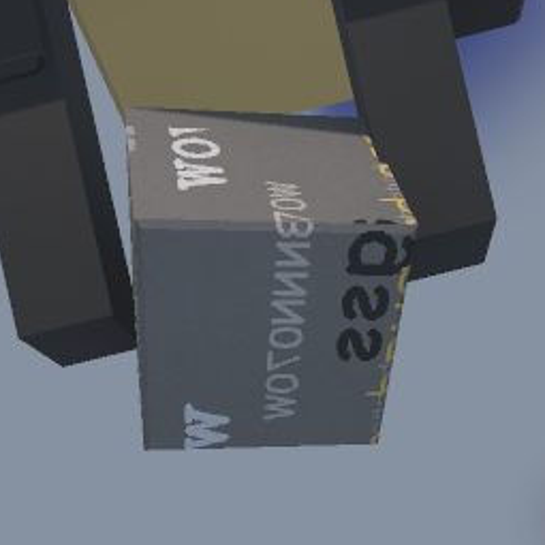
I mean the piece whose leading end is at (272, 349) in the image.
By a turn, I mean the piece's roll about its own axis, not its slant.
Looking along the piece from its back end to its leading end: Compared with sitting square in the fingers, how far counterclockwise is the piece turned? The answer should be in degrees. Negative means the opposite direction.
18
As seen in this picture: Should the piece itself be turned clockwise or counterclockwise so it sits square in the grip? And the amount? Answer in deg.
18 degrees counterclockwise
